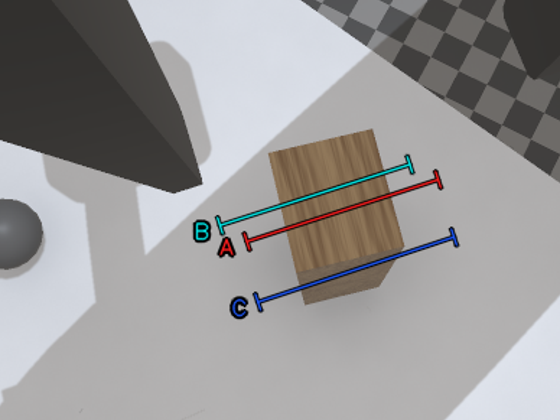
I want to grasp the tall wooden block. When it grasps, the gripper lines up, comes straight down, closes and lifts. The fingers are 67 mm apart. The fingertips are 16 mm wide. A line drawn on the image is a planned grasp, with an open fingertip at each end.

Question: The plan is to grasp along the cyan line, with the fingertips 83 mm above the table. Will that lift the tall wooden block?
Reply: Yes
